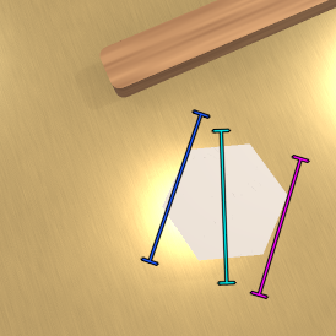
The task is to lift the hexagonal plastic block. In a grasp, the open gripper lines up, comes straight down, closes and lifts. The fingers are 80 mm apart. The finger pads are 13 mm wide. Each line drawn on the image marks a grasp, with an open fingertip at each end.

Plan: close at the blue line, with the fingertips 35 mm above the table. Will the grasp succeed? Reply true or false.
false
